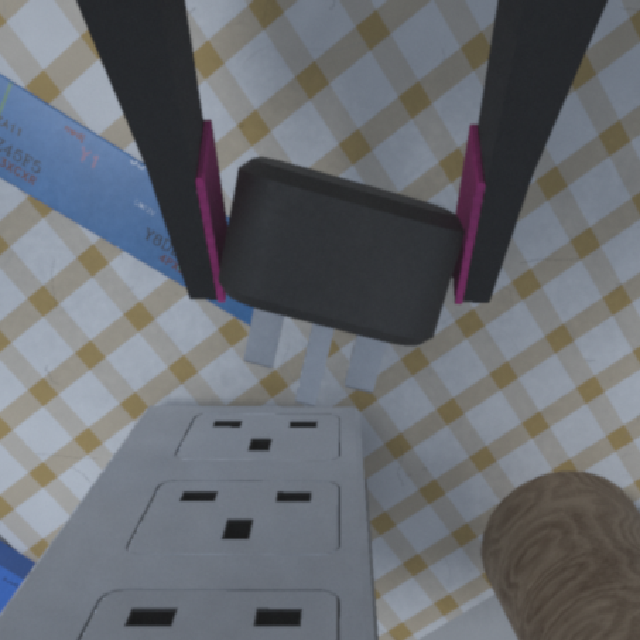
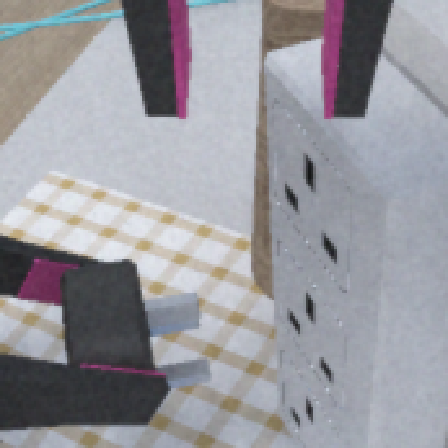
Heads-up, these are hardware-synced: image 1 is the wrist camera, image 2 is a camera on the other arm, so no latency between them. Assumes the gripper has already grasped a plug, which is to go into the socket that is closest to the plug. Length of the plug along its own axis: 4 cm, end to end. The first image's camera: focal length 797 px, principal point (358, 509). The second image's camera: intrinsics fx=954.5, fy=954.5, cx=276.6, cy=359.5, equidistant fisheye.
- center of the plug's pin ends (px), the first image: (307, 388)
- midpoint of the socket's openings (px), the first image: (241, 514)
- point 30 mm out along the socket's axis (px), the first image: (234, 381)
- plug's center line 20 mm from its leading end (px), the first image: (330, 291)
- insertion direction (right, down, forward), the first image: [-0.01, 0.91, 0.42]
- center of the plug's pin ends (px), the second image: (201, 322)
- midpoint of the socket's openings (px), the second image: (310, 324)
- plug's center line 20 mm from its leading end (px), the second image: (135, 333)
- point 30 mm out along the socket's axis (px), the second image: (218, 359)
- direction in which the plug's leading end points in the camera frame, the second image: [0.98, -0.18, 0.11]
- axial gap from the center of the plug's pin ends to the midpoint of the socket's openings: 29.2 mm
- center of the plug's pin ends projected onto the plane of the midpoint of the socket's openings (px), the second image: (288, 289)
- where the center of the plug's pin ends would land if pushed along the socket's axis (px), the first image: (308, 517)
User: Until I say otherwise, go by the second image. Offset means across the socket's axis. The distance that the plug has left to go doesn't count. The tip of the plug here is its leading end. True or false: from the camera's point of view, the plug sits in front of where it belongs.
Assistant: False
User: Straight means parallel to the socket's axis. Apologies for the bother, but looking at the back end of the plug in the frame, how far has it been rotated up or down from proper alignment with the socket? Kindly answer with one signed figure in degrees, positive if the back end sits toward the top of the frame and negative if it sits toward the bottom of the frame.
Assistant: +11°
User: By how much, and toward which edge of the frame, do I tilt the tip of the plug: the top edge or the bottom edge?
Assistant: 11° toward the top edge
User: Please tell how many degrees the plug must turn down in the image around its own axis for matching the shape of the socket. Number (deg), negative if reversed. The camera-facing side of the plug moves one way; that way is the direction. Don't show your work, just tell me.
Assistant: 0
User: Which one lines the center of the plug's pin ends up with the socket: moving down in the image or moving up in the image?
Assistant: down
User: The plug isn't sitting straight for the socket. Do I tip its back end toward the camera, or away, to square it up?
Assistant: Toward
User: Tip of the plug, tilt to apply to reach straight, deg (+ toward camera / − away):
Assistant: -9°
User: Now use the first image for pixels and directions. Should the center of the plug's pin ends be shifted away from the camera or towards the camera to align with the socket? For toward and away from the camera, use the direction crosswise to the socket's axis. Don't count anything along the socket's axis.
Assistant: away
